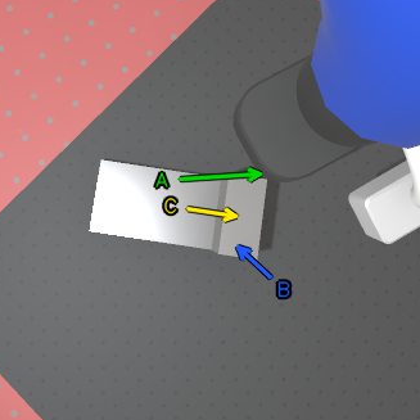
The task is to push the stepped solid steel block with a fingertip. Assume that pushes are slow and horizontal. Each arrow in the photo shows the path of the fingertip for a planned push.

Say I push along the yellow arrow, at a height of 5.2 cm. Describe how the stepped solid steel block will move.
It slides along with almost no turn.

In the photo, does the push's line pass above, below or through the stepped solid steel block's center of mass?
Through it

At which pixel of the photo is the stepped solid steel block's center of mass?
(199, 210)

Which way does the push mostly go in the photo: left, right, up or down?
right
